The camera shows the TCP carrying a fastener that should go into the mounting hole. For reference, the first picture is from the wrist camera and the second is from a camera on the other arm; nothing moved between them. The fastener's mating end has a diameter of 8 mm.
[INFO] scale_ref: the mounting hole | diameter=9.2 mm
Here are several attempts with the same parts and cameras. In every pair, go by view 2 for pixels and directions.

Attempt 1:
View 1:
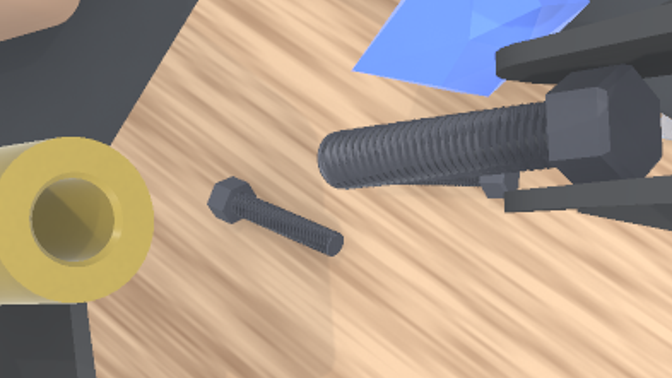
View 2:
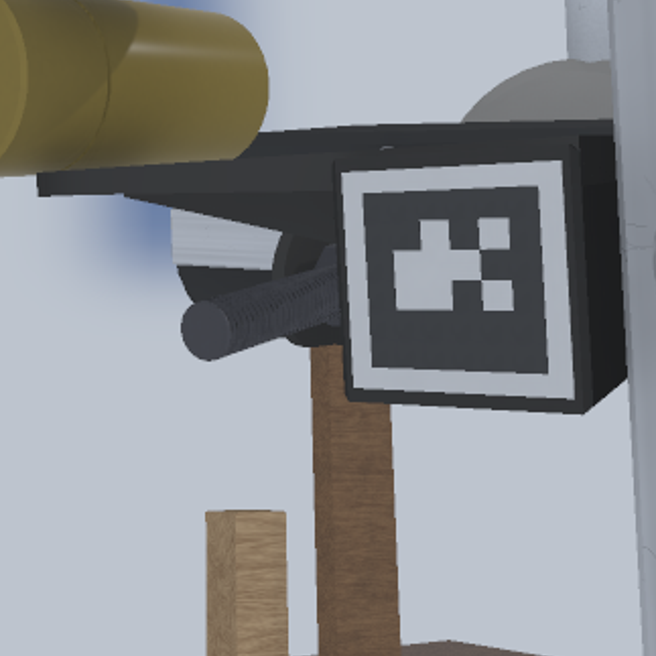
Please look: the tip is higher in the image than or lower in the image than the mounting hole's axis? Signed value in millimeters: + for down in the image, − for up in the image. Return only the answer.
29.5
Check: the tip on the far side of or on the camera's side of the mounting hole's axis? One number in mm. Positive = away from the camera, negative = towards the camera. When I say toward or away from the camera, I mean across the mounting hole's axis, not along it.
9.6
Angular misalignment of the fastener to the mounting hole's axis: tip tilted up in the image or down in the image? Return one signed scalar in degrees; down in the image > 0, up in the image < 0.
2
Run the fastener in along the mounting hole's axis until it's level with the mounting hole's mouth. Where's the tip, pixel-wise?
[163, 341]

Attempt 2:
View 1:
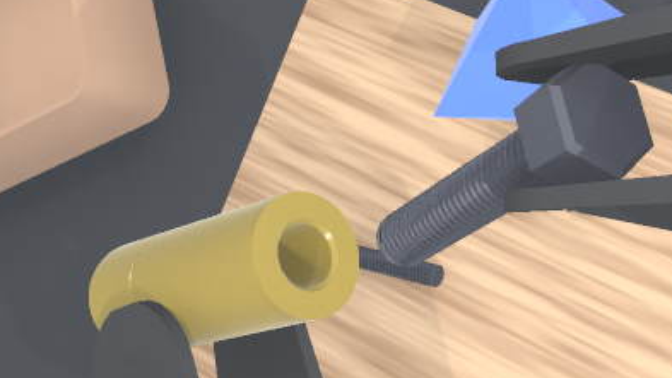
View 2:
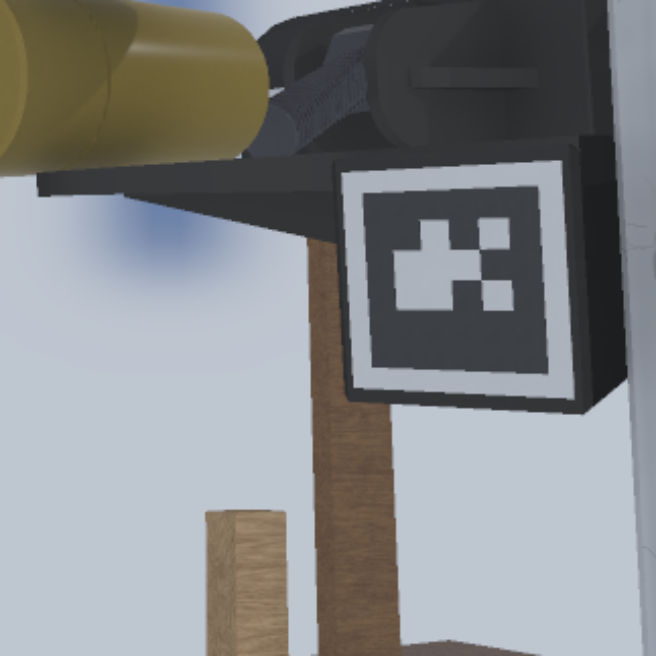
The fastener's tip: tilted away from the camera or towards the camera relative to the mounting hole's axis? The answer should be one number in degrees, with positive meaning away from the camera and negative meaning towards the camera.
-9
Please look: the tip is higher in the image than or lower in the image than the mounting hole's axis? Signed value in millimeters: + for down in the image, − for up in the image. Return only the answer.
5.3
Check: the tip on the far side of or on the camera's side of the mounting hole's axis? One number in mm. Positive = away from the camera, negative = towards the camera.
-1.3
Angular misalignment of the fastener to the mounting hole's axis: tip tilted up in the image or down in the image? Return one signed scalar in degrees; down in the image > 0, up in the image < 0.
14
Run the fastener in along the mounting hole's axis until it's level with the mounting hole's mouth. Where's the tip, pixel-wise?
[210, 135]
